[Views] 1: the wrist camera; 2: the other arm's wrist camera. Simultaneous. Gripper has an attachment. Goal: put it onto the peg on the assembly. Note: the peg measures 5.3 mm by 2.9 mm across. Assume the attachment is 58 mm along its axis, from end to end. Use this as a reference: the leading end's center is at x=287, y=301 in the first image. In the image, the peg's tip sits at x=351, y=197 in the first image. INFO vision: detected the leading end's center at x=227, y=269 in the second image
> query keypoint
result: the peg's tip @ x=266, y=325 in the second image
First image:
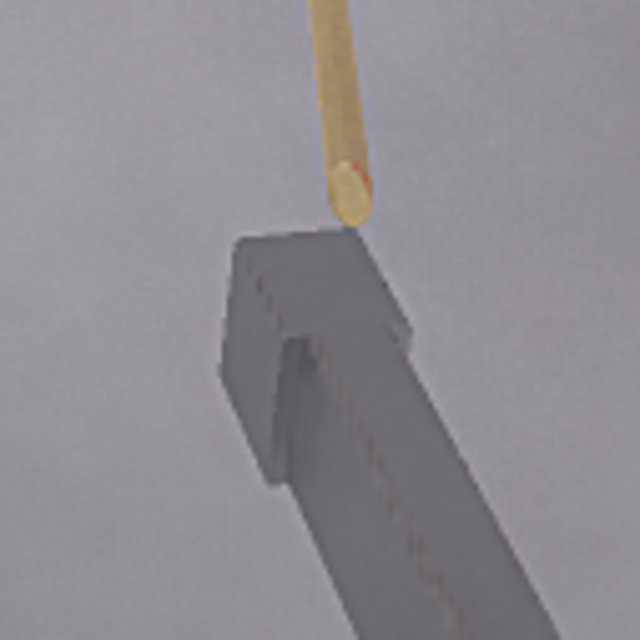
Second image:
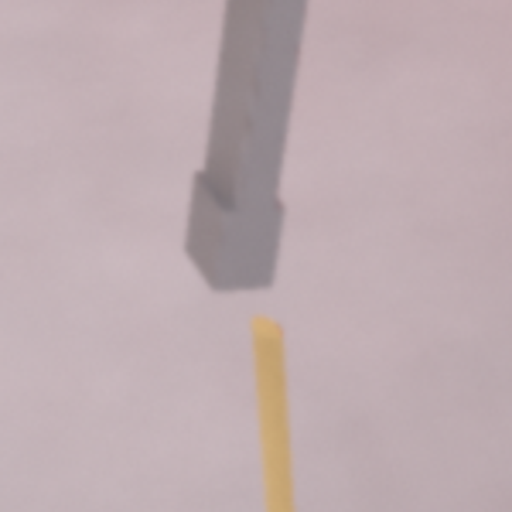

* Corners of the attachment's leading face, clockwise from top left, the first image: x=233, y=235, x=357, y=223, x=338, y=363, x=216, y=378
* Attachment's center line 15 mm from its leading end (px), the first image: x=363, y=455
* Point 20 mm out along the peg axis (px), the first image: x=375, y=402
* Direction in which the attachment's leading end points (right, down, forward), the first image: [-0.41, -0.39, 0.82]
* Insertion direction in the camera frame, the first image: [-0.19, -0.44, 0.88]
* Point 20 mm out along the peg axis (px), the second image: x=257, y=187
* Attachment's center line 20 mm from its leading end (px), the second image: x=250, y=112
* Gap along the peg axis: 10.2 mm
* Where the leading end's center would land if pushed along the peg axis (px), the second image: x=233, y=337
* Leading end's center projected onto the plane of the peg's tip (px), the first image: x=279, y=201
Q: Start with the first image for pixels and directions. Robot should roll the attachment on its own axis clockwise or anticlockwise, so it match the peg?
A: anticlockwise
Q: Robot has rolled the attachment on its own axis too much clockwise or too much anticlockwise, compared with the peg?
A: clockwise
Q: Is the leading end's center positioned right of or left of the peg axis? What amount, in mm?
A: Left, 4.5 mm
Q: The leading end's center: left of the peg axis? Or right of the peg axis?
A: Left
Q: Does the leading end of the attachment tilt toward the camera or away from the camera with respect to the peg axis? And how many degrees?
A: Away, 1°
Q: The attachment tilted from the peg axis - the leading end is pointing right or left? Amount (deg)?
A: Left, 14°
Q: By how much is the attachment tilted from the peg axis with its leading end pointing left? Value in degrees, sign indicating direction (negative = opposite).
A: 14
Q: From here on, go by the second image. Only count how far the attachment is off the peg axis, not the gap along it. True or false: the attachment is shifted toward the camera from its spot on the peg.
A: True
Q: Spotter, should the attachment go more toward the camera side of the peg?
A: No
